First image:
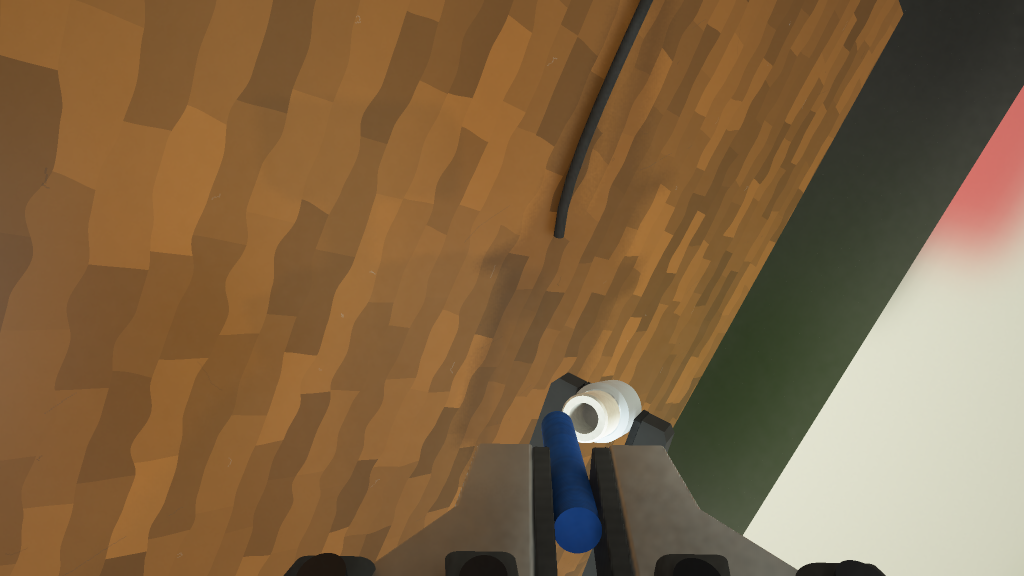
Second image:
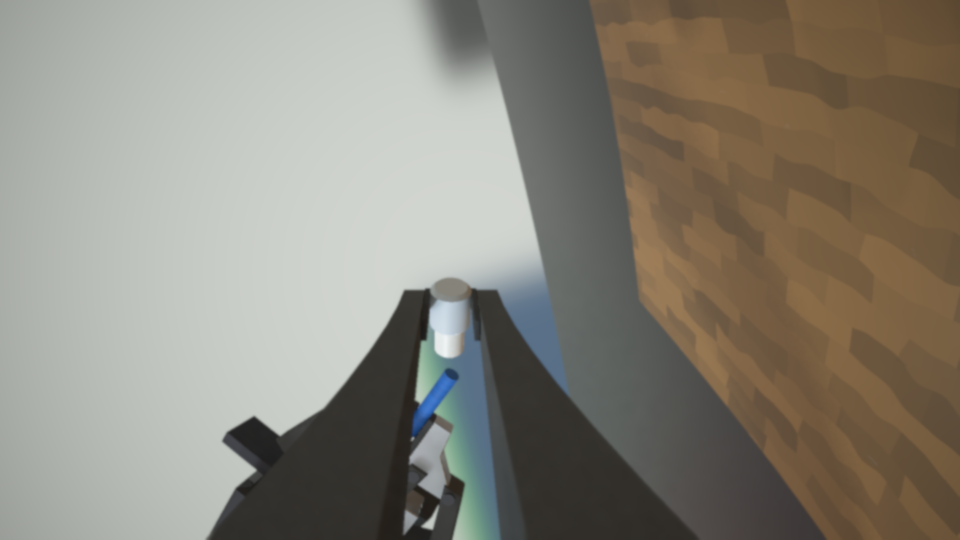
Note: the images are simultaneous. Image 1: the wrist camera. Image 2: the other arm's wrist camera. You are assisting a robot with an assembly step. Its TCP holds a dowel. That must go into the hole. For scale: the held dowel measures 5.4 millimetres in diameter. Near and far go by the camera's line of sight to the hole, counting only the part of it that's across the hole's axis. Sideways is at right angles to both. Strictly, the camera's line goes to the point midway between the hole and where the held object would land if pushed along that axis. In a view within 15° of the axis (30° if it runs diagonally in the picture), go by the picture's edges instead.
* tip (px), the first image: (557, 426)
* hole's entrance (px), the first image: (583, 418)
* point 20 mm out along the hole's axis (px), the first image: (544, 432)
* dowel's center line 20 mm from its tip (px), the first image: (567, 478)
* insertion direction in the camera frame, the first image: [0.42, 0.10, 0.90]
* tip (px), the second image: (451, 374)
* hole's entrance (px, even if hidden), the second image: (449, 348)
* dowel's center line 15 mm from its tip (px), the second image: (431, 402)
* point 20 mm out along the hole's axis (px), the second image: (447, 392)
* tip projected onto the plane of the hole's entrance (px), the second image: (452, 350)
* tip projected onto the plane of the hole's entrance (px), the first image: (576, 419)
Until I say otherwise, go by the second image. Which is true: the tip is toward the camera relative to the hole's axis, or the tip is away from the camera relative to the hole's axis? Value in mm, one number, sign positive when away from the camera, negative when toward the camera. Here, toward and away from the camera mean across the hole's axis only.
-0.8
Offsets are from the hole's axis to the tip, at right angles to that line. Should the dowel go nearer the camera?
No
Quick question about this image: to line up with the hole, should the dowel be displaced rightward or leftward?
It should be displaced leftward.
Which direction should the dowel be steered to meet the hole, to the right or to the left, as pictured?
It should be steered to the left.
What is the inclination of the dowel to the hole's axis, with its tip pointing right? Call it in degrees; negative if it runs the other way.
27
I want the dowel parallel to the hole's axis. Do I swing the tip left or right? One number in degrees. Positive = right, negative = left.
-27
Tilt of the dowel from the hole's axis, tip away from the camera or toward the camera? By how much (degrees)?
away, 3°
